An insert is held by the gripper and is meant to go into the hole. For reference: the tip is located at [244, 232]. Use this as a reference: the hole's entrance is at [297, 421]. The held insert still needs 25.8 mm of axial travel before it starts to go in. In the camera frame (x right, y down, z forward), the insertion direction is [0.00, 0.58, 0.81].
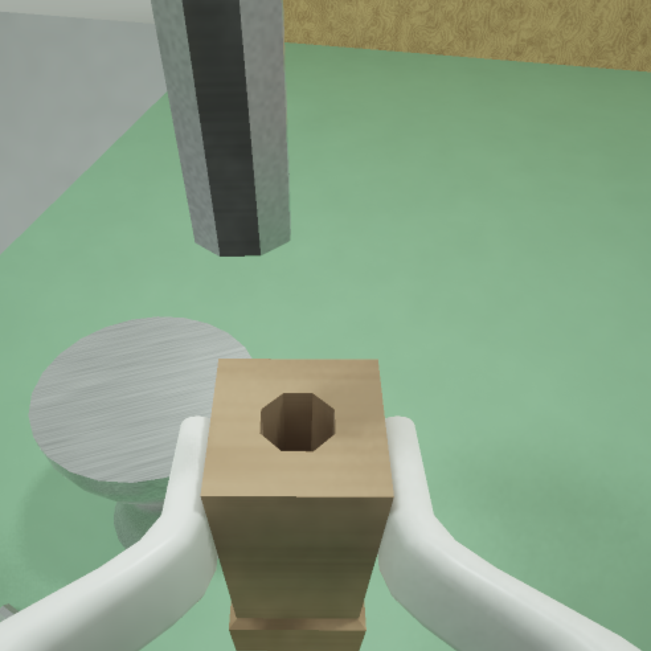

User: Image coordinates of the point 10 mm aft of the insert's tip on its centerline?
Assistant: [230, 103]
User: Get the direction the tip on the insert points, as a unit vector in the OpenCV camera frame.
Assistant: [0.03, 0.65, 0.76]
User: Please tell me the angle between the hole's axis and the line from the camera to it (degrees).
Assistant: 39
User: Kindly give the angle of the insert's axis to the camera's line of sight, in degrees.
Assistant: 64
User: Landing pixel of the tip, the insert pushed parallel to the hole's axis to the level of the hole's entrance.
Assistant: [260, 415]
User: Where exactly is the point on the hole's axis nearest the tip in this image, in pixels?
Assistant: [297, 238]
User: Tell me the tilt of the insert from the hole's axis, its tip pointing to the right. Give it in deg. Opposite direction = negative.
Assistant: +1
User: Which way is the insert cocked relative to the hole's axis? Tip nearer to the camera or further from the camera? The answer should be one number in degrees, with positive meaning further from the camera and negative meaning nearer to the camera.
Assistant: -5
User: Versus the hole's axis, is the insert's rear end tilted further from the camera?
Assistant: yes
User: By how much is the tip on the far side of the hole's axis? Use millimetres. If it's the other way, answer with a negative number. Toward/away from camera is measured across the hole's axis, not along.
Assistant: +1.2
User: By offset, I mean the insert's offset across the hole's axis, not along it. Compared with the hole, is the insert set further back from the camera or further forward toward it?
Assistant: Further back
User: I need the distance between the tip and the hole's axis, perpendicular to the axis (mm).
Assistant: 4.9
